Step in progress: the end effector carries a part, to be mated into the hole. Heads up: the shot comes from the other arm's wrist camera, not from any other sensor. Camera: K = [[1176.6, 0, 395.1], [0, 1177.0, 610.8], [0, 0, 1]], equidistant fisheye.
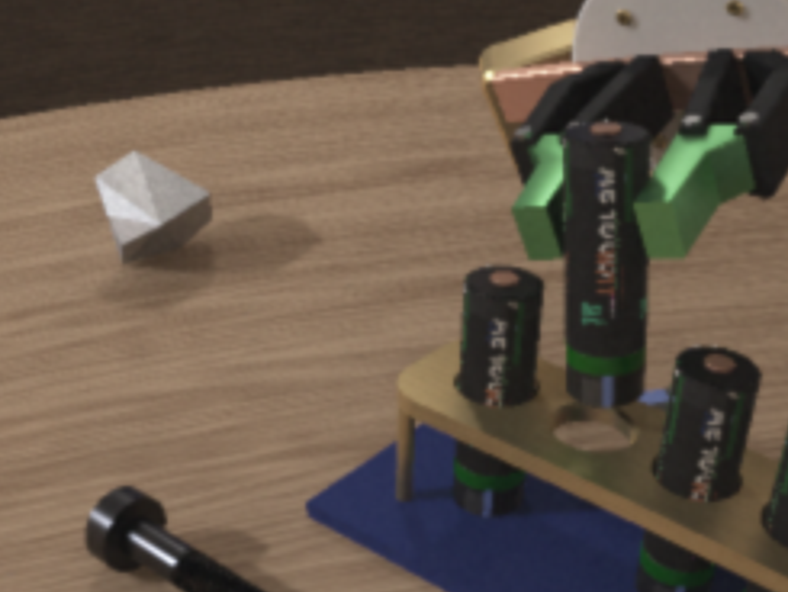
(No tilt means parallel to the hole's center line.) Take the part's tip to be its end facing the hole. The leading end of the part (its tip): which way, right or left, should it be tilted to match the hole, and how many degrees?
Left, 6°
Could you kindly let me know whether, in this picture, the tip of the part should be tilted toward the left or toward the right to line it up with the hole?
The tip should be tilted toward the left.
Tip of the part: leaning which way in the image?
Right
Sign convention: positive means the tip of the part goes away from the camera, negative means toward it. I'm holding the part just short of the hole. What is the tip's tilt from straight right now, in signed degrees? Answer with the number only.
-2
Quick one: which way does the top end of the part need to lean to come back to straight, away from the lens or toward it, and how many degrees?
Toward the lens, 2°
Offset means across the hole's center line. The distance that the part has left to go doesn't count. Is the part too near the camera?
No
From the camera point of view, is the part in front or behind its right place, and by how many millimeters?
Behind, 6.5 mm
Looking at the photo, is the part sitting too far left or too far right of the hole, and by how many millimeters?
Too far right, 1.8 mm
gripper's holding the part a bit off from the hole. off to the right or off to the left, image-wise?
to the right
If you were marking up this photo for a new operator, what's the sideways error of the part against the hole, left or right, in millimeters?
Right, 1.8 mm
